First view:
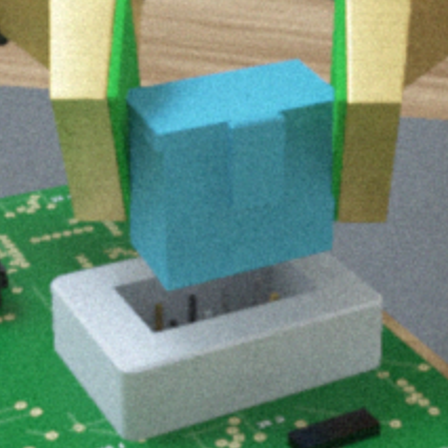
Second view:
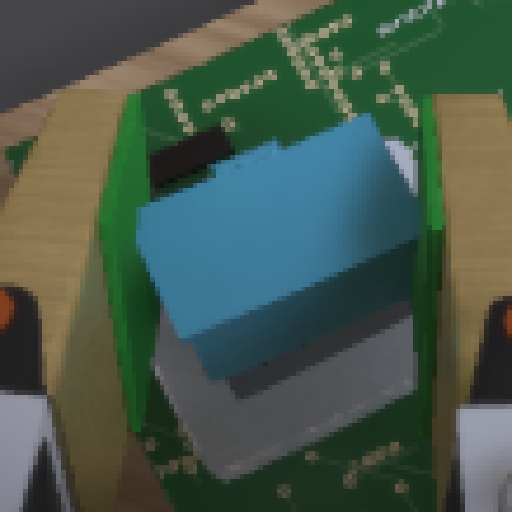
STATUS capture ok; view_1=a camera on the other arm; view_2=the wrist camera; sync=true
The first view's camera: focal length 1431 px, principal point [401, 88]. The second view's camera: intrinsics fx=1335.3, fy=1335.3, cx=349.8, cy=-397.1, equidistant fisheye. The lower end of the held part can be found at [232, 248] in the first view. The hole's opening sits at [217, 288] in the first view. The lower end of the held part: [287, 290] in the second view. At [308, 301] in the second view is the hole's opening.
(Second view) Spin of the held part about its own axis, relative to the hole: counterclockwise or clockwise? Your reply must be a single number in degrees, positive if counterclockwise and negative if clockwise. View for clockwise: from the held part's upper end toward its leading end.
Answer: -2
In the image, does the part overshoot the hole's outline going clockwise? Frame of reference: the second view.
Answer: Yes.
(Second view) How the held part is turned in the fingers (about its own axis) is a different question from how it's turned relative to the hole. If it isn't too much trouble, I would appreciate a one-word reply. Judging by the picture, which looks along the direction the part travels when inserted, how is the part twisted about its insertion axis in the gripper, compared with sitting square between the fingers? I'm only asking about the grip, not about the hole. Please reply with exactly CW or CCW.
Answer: CCW
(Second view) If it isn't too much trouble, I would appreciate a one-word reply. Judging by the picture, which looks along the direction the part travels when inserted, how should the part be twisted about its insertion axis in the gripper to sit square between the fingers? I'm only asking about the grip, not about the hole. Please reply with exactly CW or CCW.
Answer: CW
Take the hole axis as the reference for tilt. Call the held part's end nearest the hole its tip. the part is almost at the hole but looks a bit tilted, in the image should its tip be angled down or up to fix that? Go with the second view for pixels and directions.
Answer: its tip should be angled up.
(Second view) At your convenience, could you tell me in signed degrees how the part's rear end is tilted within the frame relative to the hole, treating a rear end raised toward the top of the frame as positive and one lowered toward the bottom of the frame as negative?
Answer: +4°
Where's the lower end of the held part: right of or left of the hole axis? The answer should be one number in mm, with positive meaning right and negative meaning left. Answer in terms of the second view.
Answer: -1.7
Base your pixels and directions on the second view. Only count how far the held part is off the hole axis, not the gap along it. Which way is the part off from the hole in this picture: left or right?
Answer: left
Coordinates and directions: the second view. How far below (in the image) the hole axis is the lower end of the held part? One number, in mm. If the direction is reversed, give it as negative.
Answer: 0.0
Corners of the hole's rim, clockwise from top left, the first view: [112, 287], [273, 247], [320, 289], [153, 333]
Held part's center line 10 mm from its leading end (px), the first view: [232, 169]
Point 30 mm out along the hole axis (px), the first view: [215, 38]
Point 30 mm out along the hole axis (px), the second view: [298, 218]
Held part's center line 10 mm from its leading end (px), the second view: [282, 258]
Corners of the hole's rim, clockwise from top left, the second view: [182, 296], [375, 203], [435, 303], [238, 402]
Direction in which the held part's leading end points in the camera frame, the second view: [0.00, 0.72, 0.70]
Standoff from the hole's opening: 5.0 mm
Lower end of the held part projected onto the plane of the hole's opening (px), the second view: [290, 301]
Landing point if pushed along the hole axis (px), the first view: [232, 288]
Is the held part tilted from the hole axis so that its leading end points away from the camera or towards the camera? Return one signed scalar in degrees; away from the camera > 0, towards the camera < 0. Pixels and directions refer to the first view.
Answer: 4
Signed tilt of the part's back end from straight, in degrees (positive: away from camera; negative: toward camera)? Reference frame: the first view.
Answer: -4°
